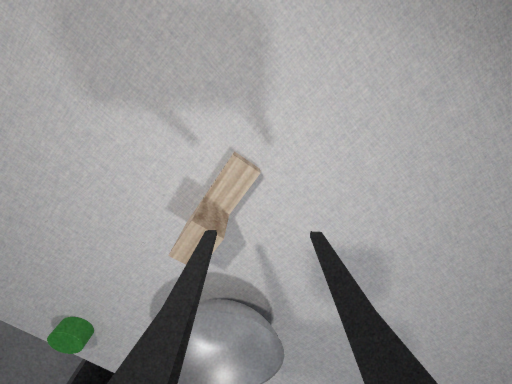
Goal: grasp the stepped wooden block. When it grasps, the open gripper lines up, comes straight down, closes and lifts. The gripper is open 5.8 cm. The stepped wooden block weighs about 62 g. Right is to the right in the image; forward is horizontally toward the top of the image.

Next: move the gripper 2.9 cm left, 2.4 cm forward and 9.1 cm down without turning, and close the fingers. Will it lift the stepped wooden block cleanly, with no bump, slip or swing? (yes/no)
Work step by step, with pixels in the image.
Open fingertips: [200, 157] and [260, 158]
Their height above the table: 0.7 cm
Way in: clear.
The fingers overlap it by 0.7 cm from their tips.
They only catch its edge, so the first finger pushes it aside.
Answer: no
